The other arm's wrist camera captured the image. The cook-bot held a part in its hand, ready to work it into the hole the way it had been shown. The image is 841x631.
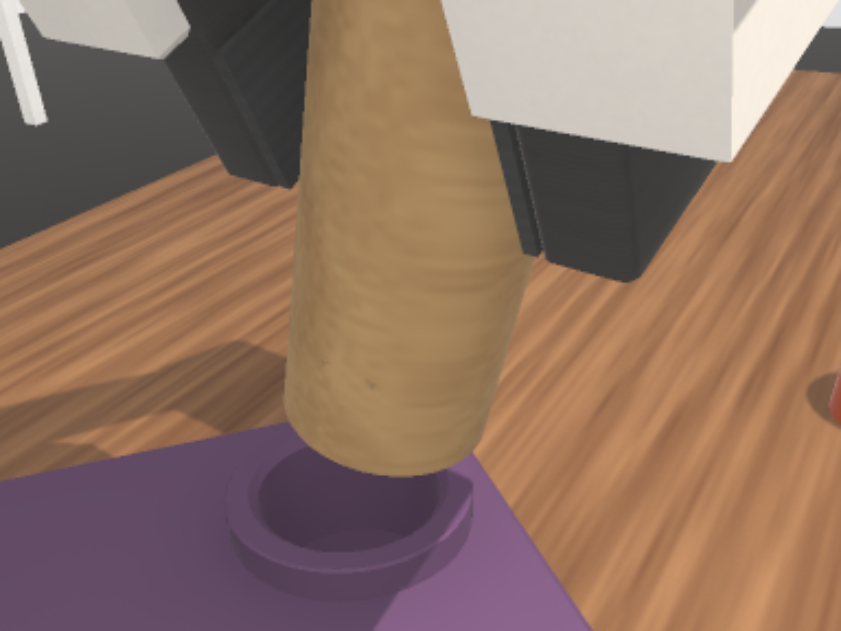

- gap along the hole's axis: 17.9 mm
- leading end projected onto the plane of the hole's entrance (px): (391, 500)
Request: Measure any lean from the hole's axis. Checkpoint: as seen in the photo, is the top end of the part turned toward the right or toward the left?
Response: right
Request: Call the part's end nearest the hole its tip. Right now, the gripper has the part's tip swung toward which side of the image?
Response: Left
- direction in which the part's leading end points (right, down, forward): [-0.15, 0.71, 0.68]
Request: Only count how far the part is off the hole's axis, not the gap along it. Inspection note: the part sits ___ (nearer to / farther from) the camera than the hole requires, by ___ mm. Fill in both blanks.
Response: Nearer to, 5.1 mm
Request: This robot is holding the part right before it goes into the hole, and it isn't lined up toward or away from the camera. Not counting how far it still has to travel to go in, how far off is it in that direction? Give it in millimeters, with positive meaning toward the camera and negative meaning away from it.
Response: +5.1 mm
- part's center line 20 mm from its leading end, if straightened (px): (378, 273)
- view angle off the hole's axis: 52 degrees
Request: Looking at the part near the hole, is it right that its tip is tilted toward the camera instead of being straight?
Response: No
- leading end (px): (386, 404)
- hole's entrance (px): (348, 483)
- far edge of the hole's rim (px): (346, 431)
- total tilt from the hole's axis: 13 degrees
